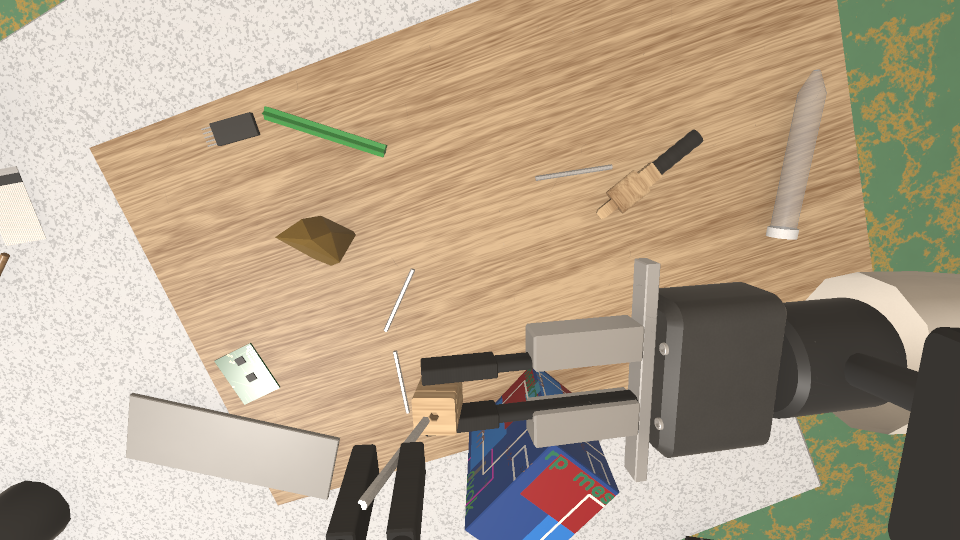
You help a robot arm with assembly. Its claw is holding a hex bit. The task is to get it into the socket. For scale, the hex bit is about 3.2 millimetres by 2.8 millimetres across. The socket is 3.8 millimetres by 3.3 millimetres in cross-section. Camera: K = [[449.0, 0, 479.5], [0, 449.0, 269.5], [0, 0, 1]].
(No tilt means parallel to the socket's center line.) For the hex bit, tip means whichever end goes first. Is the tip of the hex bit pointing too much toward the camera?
No
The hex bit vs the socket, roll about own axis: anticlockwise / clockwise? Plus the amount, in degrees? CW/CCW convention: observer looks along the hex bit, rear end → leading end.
Can't tell exactly from this view: probably between 17.0 degrees clockwise and 15.0 degrees anticlockwise. A closer look or another angle would help.
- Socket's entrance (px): (434, 416)
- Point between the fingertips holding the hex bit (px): (390, 459)
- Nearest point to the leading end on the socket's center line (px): (429, 430)
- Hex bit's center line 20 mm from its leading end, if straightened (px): (413, 456)
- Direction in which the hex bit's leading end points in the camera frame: [0.22, -0.12, 0.97]
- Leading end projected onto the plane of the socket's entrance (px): (430, 407)
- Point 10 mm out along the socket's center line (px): (429, 432)
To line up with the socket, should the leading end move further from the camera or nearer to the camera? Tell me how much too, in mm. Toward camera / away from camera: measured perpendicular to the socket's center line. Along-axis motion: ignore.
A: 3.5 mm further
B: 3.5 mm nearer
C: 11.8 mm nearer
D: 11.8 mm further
A
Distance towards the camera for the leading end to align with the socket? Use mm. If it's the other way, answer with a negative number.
-3.5
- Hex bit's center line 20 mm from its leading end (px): (404, 448)
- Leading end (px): (425, 420)
